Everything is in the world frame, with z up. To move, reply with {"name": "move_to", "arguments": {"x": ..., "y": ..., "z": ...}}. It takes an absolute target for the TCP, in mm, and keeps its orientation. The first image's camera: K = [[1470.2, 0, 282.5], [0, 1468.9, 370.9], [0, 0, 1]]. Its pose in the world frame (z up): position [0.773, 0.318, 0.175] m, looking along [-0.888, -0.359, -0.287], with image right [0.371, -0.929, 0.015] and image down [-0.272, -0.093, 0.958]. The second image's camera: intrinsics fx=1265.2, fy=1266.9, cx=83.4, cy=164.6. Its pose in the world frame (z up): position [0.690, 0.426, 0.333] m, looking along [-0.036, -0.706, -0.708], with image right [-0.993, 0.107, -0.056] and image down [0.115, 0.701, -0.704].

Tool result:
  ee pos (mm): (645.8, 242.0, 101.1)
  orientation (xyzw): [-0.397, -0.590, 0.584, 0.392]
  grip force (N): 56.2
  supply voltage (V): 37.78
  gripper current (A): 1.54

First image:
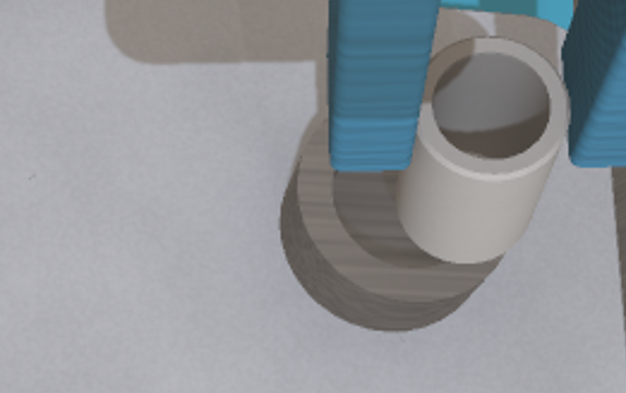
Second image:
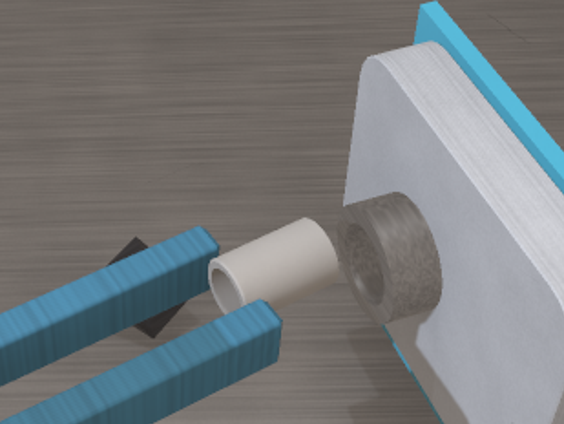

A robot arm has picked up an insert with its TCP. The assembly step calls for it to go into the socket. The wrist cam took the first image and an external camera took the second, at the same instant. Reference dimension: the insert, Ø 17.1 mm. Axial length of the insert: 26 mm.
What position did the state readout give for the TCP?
(645.8, 242.0, 101.1)
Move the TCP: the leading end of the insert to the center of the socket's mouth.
{"name": "move_to", "arguments": {"x": 634.4, "y": 243.8, "z": 96.2}}
